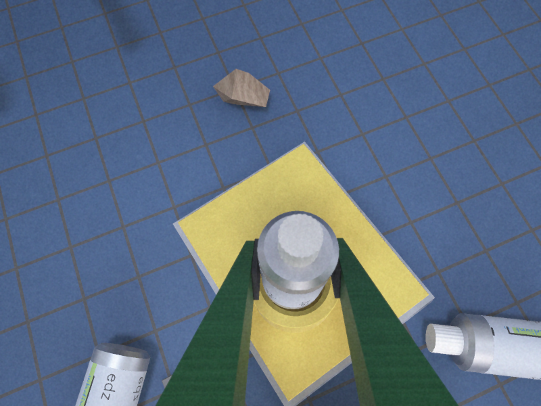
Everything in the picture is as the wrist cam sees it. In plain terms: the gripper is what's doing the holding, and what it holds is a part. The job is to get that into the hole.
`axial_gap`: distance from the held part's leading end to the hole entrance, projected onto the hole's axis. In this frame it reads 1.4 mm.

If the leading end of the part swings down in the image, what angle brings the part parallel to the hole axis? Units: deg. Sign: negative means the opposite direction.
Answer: 0
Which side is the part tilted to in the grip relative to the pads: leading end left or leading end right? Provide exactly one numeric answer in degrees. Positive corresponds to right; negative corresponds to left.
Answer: -2
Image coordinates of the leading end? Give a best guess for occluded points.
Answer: (292, 278)
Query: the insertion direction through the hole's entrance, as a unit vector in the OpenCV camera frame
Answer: [0.05, 0.38, 0.92]
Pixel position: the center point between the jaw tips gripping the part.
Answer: (294, 250)
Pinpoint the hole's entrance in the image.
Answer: (294, 278)
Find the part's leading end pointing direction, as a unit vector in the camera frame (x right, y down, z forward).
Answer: [0.01, 0.38, 0.93]
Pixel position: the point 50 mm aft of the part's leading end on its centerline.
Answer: (298, 245)
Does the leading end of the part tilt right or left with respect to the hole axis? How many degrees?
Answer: Left, 2°
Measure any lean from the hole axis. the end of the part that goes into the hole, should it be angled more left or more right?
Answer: right
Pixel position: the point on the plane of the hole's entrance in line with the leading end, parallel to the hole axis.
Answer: (292, 279)
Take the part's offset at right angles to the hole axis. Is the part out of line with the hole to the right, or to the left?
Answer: left
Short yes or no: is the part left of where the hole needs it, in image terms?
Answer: Yes
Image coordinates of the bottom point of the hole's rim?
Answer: (295, 311)
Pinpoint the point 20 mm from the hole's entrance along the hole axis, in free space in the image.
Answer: (295, 268)
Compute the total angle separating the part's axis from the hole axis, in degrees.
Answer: 2°
